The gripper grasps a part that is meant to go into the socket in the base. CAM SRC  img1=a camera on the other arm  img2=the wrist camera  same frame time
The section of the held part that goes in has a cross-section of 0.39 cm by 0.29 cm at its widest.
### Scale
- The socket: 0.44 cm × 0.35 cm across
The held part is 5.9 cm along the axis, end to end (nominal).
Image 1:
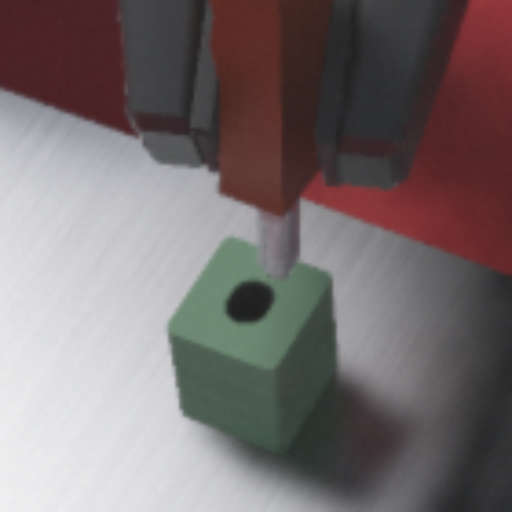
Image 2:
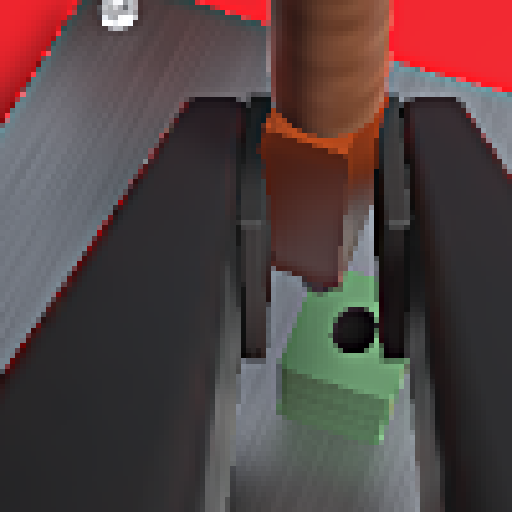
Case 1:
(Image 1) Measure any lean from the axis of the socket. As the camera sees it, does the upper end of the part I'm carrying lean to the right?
Yes
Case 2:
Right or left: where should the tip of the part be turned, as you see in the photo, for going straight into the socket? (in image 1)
right
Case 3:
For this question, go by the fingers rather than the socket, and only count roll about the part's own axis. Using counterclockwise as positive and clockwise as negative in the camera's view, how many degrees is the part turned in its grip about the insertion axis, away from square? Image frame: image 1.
-19°
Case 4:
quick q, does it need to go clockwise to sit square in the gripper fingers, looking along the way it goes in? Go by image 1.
no
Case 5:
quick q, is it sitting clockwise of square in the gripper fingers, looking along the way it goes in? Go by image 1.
yes
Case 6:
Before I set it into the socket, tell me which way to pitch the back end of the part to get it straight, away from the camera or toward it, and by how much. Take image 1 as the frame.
Toward the camera by 5°
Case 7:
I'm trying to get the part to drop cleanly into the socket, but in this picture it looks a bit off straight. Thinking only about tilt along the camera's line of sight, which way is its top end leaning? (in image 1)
Away from the camera
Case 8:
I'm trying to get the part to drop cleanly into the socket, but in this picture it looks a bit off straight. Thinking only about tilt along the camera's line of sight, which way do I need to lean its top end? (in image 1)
Toward the camera
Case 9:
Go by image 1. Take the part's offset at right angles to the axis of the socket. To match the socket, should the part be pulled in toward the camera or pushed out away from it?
Pushed out
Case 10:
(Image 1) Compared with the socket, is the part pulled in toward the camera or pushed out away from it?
Pulled in
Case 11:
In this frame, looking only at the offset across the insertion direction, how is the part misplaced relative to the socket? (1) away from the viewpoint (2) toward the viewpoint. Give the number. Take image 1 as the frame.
2
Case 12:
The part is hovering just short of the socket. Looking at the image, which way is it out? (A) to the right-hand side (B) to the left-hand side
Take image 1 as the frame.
A
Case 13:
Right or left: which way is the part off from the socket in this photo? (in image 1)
It's off to the right.
